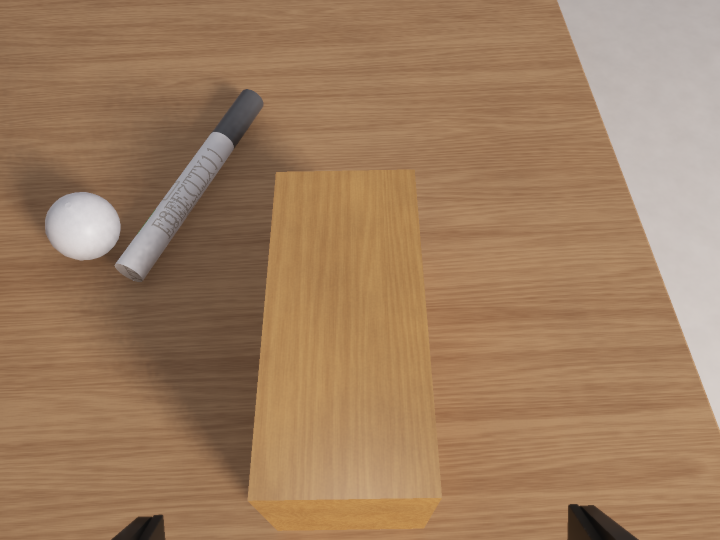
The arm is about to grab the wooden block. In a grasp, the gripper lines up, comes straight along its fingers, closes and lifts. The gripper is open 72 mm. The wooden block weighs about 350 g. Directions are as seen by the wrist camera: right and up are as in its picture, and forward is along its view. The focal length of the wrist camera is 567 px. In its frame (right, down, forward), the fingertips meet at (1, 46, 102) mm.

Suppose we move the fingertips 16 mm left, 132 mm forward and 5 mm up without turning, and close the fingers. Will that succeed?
No

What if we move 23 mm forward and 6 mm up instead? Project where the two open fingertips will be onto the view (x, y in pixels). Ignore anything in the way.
(200, 458) and (529, 450)

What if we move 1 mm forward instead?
(166, 530) and (565, 520)

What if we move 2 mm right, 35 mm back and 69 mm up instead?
(85, 83) and (694, 68)

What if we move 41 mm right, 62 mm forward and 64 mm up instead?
(379, 211) and (628, 204)

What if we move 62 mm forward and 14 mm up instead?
(239, 384) and (488, 378)
